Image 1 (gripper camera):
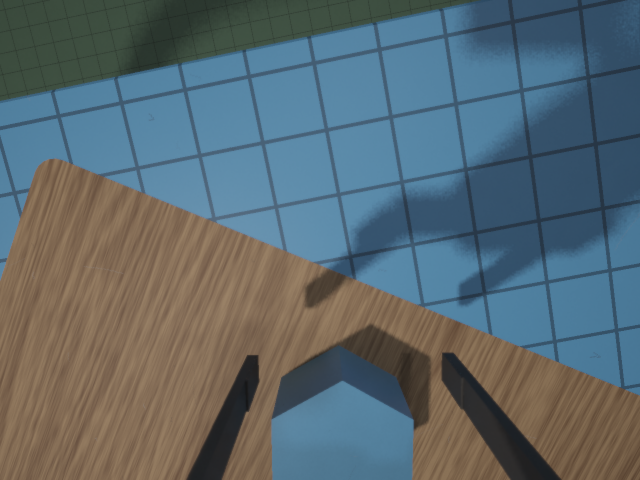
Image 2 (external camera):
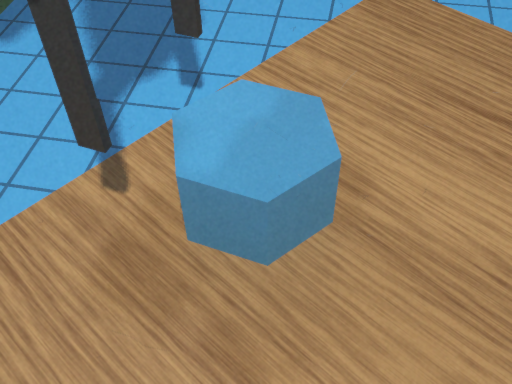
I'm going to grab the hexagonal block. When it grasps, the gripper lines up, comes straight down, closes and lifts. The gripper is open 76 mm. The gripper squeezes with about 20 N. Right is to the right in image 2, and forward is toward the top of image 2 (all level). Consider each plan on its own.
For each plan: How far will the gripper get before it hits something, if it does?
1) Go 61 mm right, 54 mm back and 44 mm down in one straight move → About 30 mm
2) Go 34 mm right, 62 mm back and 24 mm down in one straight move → About 34 mm
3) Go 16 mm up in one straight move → All the way
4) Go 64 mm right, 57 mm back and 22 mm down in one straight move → About 45 mm
